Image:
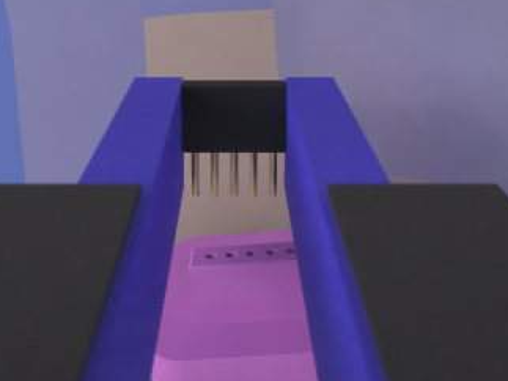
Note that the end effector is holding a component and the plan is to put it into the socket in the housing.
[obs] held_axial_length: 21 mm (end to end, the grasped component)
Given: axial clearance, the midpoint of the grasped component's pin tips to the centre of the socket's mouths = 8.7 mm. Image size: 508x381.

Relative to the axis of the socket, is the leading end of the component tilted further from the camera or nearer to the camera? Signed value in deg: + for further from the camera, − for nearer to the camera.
-2

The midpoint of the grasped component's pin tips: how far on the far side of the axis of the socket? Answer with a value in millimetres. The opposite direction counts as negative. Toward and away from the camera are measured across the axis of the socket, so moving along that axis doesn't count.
6

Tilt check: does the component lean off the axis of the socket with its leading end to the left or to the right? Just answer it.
Left

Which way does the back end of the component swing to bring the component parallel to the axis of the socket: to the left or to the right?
Left

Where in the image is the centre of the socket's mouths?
(251, 253)

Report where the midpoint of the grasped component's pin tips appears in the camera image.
(234, 195)

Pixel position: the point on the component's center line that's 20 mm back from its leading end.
(234, 87)

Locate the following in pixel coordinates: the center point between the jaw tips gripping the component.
(234, 130)

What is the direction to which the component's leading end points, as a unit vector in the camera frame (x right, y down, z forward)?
[0.00, 0.99, 0.17]

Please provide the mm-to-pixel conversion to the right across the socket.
5.7

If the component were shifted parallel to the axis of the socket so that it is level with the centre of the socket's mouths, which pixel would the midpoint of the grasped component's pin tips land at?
(238, 239)
